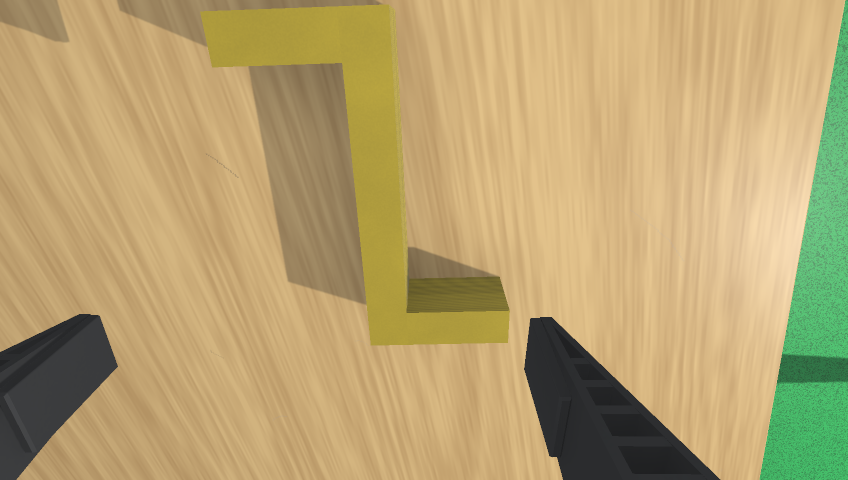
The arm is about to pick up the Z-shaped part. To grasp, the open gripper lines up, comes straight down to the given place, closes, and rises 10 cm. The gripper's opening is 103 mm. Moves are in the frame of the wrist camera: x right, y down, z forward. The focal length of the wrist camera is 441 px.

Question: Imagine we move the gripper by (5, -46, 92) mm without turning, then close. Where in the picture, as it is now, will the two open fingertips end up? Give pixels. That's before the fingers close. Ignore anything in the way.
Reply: (264, 193) and (490, 194)

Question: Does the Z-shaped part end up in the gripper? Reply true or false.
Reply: true

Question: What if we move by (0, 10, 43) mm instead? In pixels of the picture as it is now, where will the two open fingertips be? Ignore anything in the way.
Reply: (198, 342) and (497, 344)

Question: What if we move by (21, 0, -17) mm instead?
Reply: (155, 359) and (649, 362)
